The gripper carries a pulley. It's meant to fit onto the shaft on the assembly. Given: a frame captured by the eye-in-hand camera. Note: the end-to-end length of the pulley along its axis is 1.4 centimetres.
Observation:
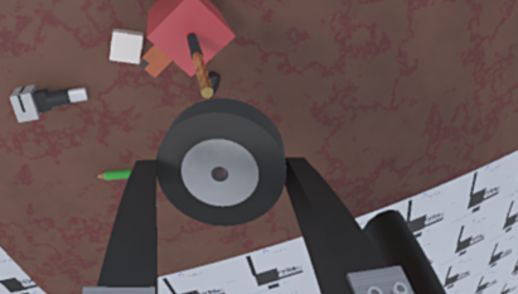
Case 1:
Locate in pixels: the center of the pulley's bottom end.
(223, 155)
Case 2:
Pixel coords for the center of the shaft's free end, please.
(207, 92)
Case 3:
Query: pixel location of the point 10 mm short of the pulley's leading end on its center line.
(221, 168)
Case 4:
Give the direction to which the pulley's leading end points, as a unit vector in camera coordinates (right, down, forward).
[0.25, -0.49, 0.84]
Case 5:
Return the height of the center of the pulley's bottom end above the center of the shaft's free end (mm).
56.1
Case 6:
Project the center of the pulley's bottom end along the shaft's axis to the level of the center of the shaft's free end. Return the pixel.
(206, 90)
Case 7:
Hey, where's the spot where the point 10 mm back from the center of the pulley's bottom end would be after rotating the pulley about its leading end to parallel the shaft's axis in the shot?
(228, 171)
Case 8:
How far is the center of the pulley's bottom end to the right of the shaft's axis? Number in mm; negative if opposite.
0.0
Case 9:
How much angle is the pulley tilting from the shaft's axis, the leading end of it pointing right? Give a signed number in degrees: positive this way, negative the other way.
13
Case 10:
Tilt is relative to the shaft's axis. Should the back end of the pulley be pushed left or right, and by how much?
Right, 13°
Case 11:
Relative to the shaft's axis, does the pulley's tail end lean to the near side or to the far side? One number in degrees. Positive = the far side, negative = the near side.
-10
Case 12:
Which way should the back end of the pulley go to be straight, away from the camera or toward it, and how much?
Away from the camera, 10 degrees.
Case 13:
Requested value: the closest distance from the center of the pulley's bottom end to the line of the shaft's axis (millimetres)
1.3
